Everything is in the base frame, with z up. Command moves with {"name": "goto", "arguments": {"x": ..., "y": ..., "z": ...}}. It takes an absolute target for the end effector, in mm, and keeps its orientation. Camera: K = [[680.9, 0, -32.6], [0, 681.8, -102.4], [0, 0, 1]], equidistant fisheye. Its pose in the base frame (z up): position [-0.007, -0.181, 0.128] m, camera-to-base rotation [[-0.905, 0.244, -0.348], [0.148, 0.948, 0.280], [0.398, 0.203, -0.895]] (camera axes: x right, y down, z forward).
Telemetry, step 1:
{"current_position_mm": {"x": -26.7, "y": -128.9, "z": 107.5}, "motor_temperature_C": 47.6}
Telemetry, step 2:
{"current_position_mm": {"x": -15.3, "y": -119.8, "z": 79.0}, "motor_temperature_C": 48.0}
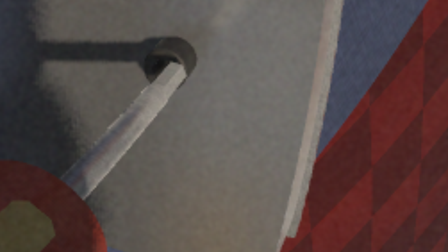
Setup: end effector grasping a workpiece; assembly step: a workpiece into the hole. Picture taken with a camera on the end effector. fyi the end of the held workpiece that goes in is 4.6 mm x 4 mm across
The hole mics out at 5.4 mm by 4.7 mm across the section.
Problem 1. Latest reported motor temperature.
48.0 C
